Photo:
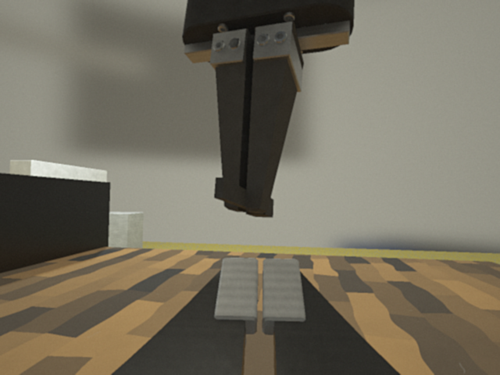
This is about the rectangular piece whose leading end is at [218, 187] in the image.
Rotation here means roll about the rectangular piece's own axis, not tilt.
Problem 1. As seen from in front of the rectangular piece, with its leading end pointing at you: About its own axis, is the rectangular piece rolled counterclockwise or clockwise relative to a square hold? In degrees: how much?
2° counterclockwise

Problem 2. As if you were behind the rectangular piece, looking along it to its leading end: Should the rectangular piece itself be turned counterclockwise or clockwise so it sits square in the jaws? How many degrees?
2° counterclockwise
